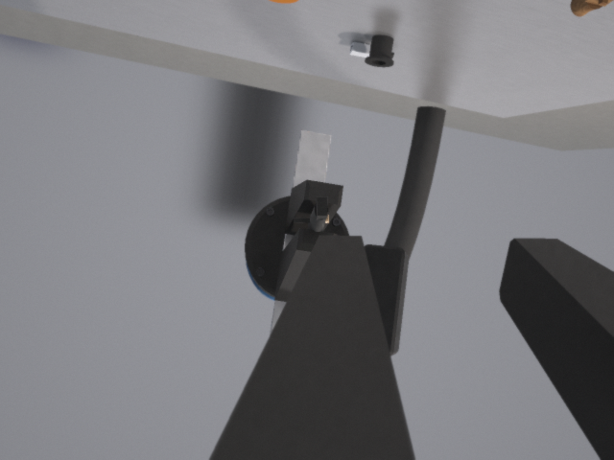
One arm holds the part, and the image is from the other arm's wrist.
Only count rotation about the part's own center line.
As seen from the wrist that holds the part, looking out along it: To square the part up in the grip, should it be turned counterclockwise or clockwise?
counterclockwise
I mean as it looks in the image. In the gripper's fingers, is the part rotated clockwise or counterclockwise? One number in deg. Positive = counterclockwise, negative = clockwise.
9
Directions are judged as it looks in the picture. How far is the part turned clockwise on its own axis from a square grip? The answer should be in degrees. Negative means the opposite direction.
-9
